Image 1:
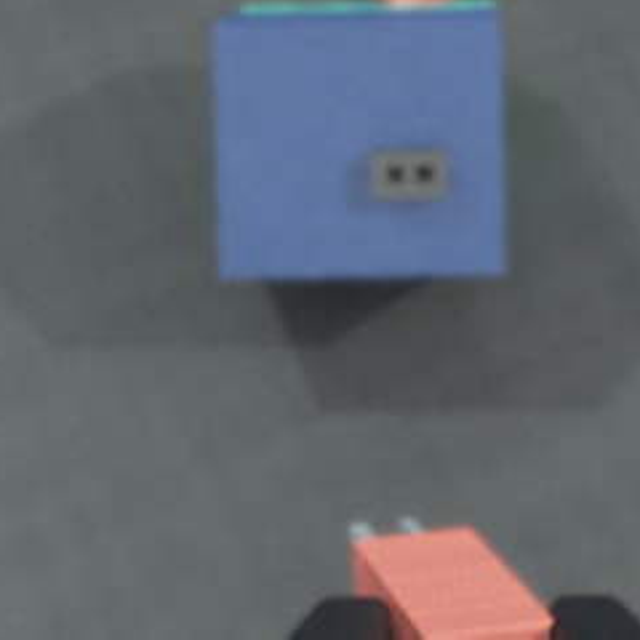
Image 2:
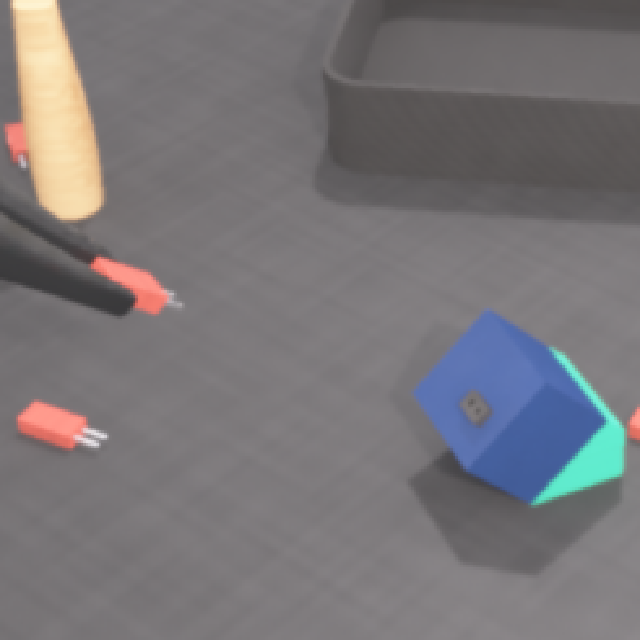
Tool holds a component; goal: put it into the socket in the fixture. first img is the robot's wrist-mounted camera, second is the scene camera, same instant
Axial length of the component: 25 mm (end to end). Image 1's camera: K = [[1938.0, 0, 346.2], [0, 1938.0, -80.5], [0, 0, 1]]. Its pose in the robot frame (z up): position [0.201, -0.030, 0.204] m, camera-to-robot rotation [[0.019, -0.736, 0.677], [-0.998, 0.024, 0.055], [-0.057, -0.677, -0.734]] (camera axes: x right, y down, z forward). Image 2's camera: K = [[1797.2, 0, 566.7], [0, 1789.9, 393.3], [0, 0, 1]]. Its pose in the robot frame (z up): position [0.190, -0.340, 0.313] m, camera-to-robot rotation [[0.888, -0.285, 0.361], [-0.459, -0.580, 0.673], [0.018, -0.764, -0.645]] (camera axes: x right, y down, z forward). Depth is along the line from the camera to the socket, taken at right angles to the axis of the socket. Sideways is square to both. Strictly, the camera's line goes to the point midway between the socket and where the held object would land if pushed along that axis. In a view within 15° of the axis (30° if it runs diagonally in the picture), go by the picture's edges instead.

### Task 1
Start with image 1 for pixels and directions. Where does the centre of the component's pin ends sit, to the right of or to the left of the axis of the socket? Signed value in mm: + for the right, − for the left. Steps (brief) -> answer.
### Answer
Leading end at [381, 528], socket at [409, 175]
Gap along the axis ≈ 89.5 mm
Pushed straight in, it lands at [409, 284]
Its miss has a component of 0.3 px to the left
Scale that way ≈ 8.52 px/mm
Offset = 0.3 / 8.52 = 0.0 mm
Final answer: 0.0
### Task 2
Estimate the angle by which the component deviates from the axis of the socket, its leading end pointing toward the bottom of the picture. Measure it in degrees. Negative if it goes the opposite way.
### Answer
-1
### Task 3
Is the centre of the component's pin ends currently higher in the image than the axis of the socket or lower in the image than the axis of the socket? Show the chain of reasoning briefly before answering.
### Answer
Leading end at [381, 528], socket at [409, 175]
Gap along the axis ≈ 89.5 mm
Pushed straight in, it lands at [409, 284]
Its miss has a component of 109.3 px toward the bottom of the picture
Scale that way ≈ 8.51 px/mm
Offset = 109.3 / 8.51 = 12.8 mm
Final answer: Lower
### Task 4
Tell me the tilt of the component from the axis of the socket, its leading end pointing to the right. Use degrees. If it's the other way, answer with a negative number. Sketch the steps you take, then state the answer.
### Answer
Leading end at [381, 528]
10 mm back along its center line: [420, 578]
If it were straight, that would be at [376, 577]
The difference has a component of 44.2 px to the right
At about 15.1 px/mm, that's 44.2 / 15.1 = 2.9 mm
Its rear end leans asin(2.9 / 10) = 17° that way, so its leading end points to the left
Final answer: -17
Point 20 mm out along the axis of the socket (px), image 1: [405, 200]
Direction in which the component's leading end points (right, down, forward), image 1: [-0.24, -0.02, 0.97]
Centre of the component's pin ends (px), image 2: [177, 301]
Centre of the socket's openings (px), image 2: [473, 406]
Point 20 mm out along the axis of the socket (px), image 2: [422, 377]
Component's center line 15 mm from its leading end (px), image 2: [131, 287]
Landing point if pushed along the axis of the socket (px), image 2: [440, 442]
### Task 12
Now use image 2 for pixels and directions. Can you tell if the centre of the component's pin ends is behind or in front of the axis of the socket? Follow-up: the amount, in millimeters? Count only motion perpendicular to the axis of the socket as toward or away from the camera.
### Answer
Behind, 4.4 mm
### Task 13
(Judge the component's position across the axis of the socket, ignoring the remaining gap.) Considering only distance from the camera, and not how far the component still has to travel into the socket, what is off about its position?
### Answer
It is too far from the camera
